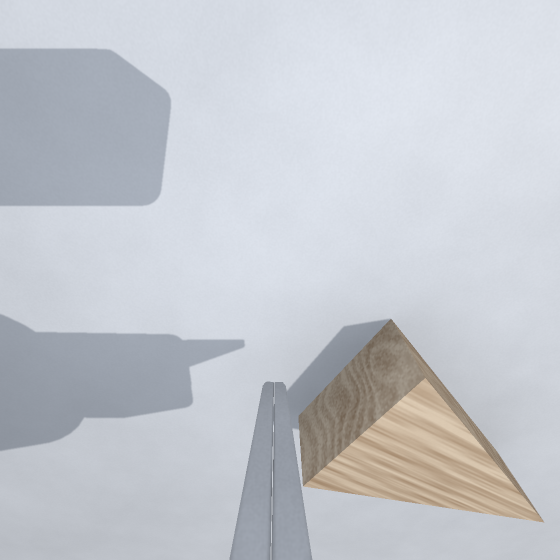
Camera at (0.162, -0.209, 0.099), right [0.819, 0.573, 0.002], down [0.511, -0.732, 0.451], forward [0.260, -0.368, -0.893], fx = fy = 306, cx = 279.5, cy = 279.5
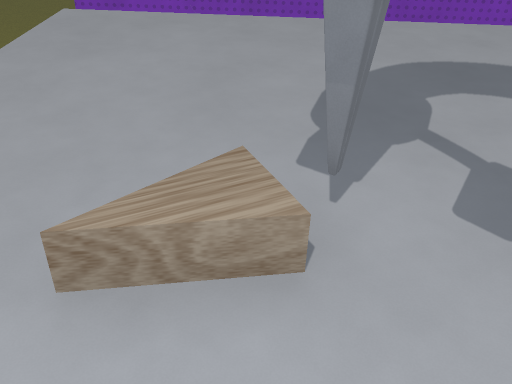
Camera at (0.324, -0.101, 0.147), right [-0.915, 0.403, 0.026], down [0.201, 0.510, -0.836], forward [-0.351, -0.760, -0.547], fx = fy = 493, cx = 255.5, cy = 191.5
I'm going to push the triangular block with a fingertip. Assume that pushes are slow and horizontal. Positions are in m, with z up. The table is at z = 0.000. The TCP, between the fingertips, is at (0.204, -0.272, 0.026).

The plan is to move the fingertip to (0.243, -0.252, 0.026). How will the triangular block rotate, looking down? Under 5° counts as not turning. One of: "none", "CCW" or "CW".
CW

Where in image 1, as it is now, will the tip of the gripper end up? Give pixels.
(404, 400)

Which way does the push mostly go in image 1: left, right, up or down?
right

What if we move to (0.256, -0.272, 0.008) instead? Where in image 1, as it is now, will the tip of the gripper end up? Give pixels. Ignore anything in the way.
(377, 406)
